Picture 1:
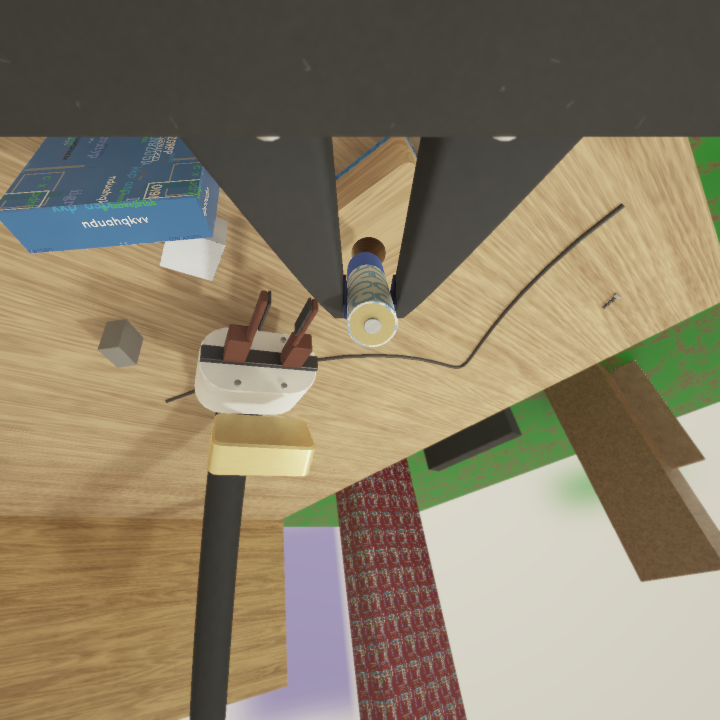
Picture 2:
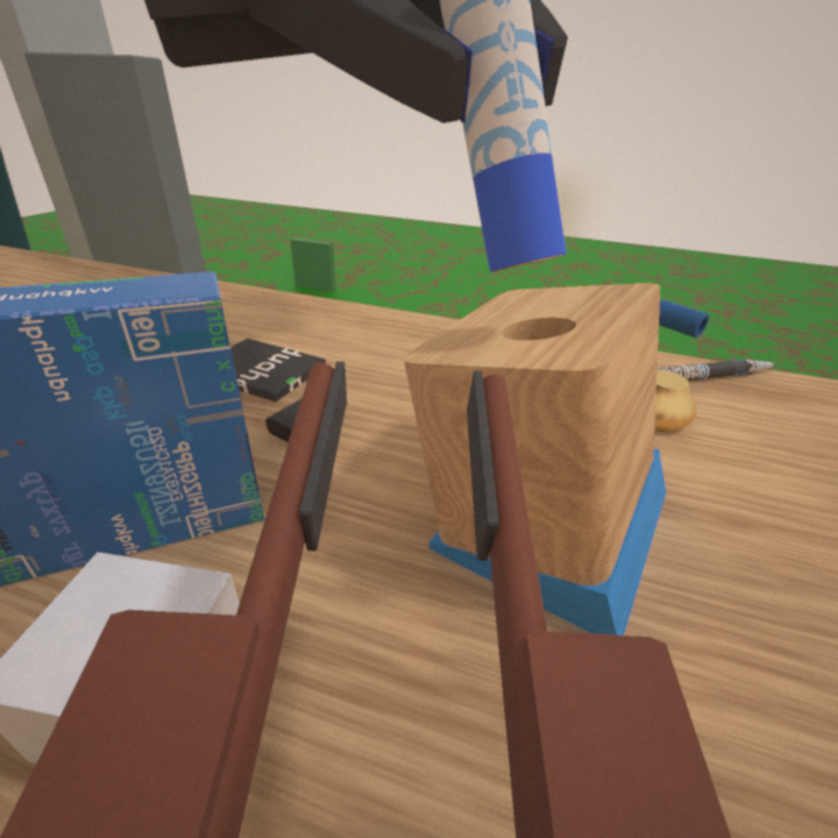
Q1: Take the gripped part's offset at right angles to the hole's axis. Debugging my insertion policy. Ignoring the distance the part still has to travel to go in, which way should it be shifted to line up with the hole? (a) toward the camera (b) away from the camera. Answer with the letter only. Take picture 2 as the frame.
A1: b

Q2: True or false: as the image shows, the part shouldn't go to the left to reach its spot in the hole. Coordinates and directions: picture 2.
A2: True

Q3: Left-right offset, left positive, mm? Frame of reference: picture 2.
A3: 1.4 mm

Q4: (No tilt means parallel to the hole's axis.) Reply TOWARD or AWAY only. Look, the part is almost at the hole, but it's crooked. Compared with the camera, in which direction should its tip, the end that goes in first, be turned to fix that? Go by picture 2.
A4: AWAY

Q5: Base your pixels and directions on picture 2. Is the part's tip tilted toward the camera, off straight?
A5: Yes.

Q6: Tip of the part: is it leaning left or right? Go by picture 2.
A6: Right.

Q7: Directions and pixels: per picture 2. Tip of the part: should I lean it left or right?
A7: Left.
